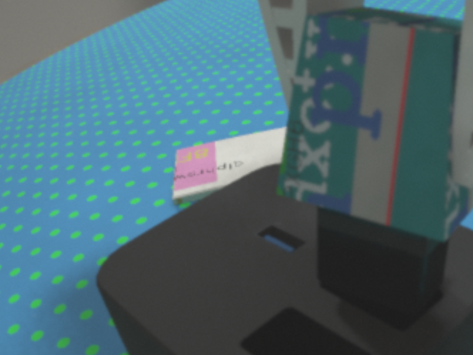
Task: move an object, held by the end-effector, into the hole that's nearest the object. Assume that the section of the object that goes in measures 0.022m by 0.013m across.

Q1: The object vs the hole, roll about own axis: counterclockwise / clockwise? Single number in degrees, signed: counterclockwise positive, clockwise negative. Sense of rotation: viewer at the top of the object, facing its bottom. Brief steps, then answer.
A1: Across its bottom, its midline runs from (334, 268) to (429, 299)
Matched to the hole, that would run from (341, 263) to (422, 306)
So it's rolled about 14° counterclockwise
=> 14
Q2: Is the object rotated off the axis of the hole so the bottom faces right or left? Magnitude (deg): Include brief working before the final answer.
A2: Bottom at (380, 283)
50 mm back along its center line: (401, 20)
If it were straight, that would be at (366, 25)
The difference has a component of 36.9 px right
At about 6.57 px/mm, that's 36.9 / 6.57 = 5.6 mm
Its top leans asin(5.6 / 50) = 6° that way, so its bottom points left
=> 6° left
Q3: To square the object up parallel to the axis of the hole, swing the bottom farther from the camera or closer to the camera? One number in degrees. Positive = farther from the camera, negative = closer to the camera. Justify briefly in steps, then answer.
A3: If it were straight, the object would be seen about 51° from end-on
It's seen about 56° from end-on
Its top leans 56 - 51 = 5° farther from the camera, so its bottom points closer to the camera
=> 5
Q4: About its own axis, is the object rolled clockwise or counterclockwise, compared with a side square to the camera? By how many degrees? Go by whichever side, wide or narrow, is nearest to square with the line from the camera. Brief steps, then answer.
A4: Across its bottom, its midline runs from (334, 268) to (429, 299)
Square to the camera, that would run from (326, 280) to (433, 287)
So it's rolled about 25° clockwise
=> 25° clockwise
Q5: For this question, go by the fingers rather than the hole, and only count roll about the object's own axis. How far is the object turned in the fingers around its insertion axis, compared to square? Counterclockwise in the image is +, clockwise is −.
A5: 14°
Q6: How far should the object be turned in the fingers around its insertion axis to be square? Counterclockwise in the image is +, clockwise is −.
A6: -14°
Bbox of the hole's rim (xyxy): [316, 252, 447, 333]
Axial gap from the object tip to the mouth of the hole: 1.5 mm
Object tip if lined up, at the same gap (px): (380, 283)
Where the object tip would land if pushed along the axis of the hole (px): (380, 289)
